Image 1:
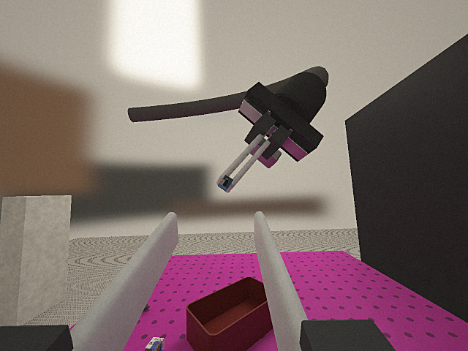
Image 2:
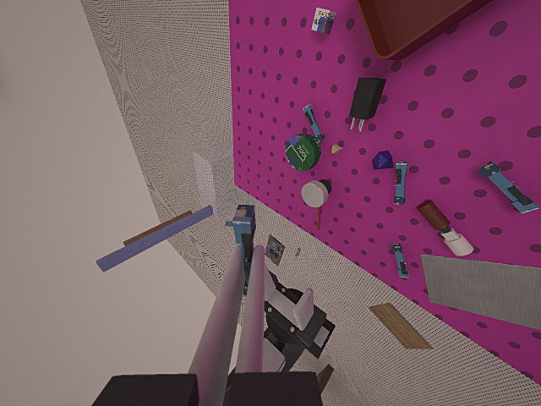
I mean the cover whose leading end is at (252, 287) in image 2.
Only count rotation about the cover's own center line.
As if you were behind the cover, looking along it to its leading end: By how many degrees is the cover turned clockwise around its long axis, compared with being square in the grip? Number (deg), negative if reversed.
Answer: 7
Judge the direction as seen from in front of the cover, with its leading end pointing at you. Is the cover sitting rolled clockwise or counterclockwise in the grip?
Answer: counterclockwise
